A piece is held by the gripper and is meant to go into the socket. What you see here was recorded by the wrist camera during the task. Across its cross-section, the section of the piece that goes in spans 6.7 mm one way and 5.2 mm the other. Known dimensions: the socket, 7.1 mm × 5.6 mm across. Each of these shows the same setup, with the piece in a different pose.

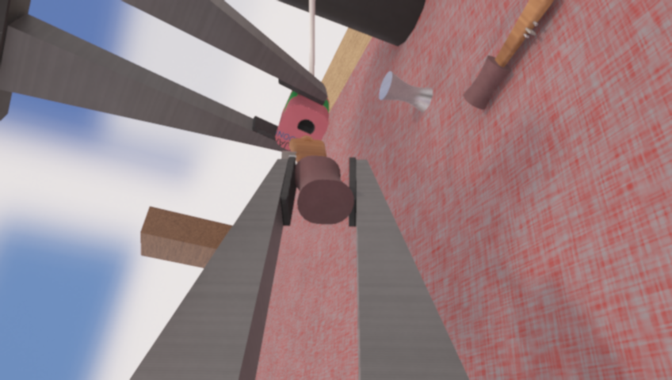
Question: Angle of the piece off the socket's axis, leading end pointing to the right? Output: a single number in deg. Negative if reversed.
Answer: -6.4
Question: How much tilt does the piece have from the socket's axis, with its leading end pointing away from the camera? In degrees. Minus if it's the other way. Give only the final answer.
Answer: 15.4
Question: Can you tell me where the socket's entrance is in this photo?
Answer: [306, 127]

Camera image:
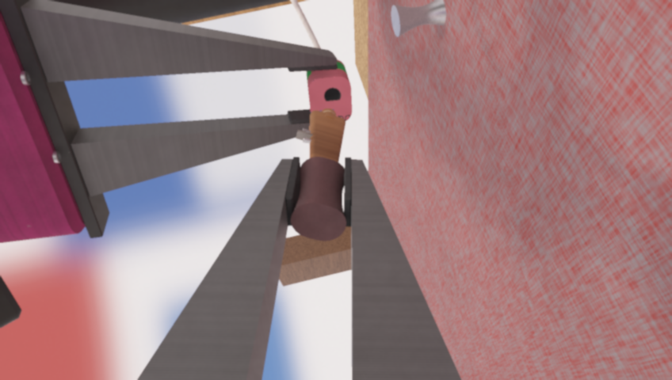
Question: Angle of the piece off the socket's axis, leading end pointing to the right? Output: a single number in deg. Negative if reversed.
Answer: 7.0
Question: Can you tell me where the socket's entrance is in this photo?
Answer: [332, 95]

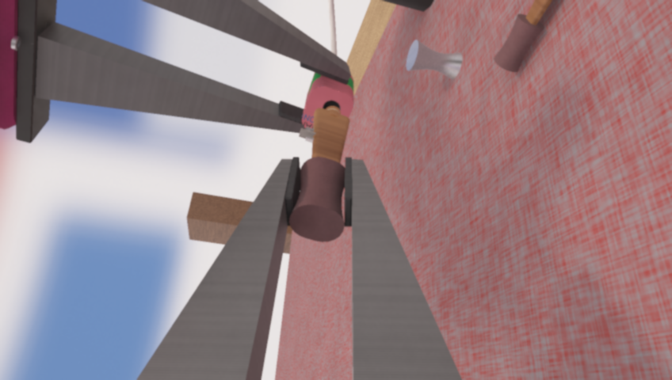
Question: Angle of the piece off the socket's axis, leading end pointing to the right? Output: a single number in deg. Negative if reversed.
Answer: 1.3
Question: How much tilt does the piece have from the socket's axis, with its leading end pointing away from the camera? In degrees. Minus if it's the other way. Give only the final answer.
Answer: 0.3
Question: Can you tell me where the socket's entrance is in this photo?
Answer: [331, 108]

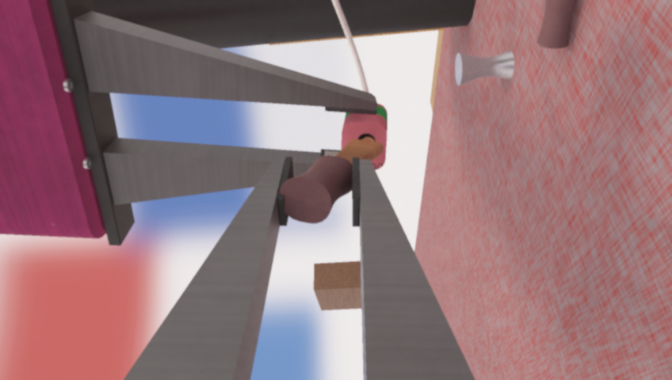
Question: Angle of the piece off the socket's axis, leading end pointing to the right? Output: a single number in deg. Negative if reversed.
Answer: 14.0
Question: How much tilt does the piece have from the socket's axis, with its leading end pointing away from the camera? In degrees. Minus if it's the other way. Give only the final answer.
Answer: 11.2
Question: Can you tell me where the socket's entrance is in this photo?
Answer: [366, 141]

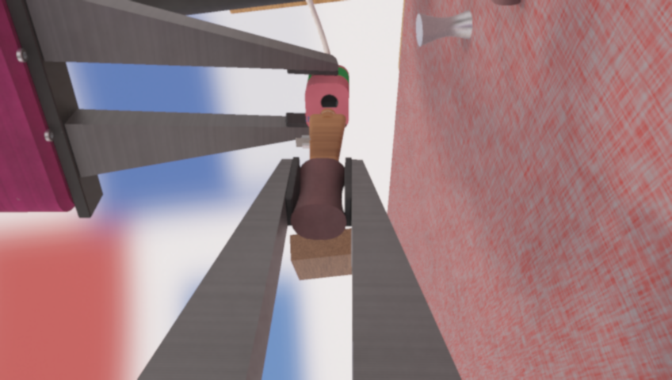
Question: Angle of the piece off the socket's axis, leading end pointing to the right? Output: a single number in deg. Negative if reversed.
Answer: 0.0
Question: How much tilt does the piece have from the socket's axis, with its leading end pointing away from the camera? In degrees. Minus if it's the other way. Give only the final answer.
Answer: 0.0
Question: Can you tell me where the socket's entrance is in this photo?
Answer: [329, 102]

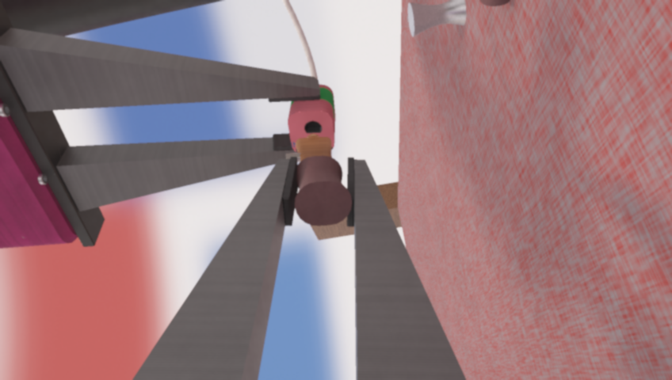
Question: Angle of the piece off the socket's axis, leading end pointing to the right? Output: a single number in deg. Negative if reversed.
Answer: -3.8
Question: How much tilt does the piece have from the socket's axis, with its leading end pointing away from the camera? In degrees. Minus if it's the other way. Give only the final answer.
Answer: 21.5
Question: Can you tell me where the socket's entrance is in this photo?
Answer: [313, 128]
